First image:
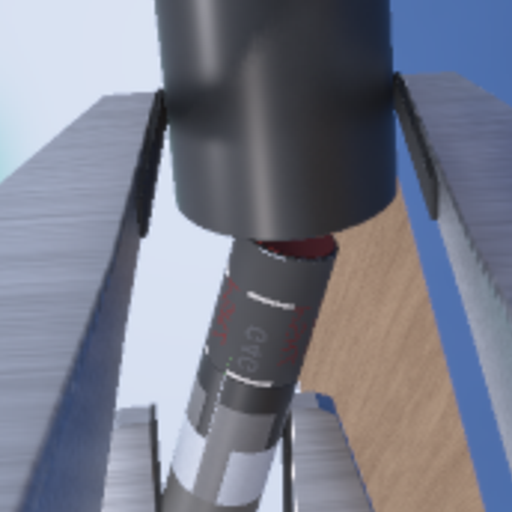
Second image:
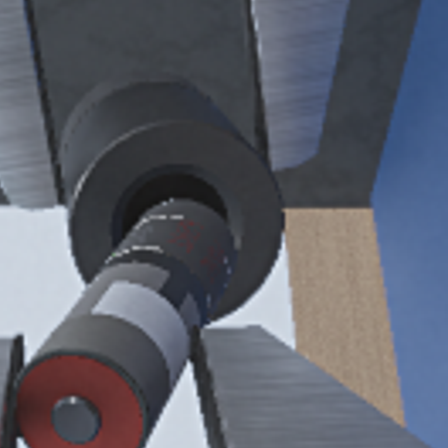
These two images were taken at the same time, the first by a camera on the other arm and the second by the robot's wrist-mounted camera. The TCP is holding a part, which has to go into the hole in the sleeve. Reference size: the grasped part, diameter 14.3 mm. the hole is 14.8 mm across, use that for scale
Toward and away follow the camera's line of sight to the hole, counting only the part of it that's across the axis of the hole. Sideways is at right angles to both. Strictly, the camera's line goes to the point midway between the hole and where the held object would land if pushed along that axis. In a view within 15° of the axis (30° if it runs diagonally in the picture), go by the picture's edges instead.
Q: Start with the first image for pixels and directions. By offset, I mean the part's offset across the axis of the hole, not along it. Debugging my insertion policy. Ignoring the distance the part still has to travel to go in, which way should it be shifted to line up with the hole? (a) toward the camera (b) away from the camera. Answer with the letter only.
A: a
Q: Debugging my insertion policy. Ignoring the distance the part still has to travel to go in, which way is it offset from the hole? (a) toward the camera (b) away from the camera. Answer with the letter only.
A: b
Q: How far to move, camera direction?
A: 1 mm toward the camera.
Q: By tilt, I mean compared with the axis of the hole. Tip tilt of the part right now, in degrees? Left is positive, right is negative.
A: -19°
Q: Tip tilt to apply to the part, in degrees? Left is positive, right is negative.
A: +19°
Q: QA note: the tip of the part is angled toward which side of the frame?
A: Right
